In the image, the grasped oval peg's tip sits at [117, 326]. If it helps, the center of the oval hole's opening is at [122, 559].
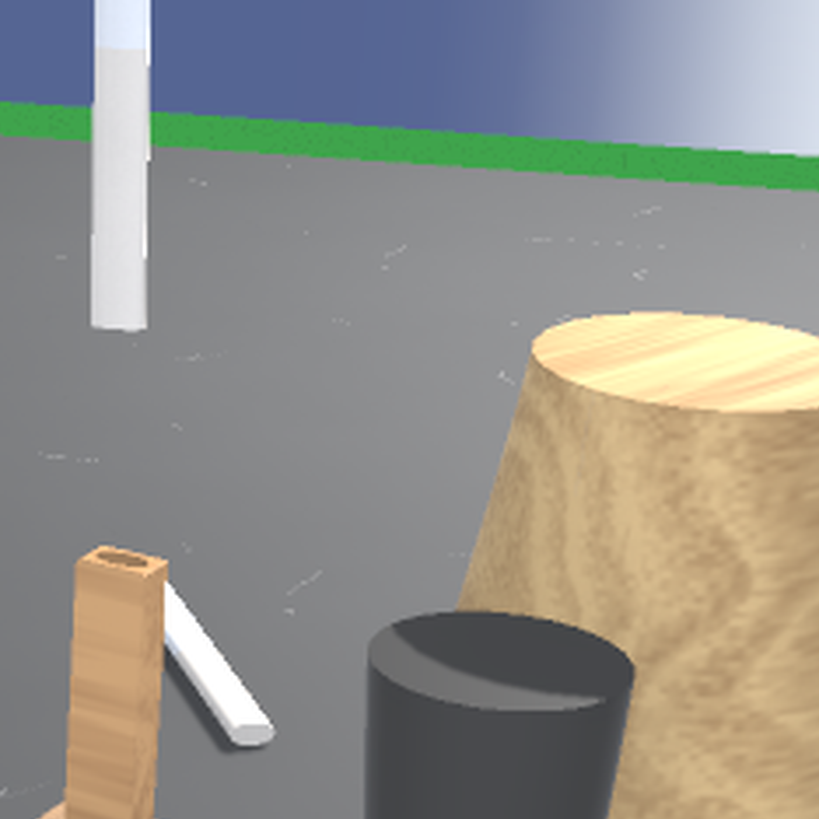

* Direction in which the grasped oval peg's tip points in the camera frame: [0.00, 0.96, 0.28]
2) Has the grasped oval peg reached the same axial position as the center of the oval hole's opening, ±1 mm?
No
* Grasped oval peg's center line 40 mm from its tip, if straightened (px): [132, 33]
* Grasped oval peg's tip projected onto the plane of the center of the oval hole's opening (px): [105, 567]
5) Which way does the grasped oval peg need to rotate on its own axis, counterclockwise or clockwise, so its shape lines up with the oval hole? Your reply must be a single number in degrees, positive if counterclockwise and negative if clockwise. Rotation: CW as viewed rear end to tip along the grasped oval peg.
+3
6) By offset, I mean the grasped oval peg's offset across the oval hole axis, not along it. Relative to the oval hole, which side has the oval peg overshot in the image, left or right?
Left
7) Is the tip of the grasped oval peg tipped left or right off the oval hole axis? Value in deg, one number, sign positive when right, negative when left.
+2
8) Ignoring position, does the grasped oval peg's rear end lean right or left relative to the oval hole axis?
Left
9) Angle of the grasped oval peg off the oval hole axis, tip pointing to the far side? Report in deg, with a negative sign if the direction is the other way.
-7
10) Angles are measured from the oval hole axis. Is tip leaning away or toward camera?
toward
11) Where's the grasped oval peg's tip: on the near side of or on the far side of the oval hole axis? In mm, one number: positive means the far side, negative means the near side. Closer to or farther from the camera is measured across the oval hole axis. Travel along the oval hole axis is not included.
-3.8
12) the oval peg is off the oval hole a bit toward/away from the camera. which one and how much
toward, 3.8 mm
